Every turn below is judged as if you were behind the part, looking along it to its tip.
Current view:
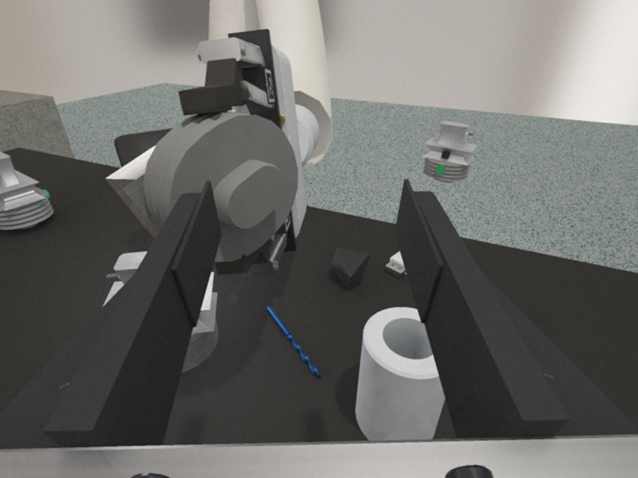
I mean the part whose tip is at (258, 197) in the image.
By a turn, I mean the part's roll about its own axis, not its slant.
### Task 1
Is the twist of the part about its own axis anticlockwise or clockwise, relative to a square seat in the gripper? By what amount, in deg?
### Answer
Clockwise, 23.3°
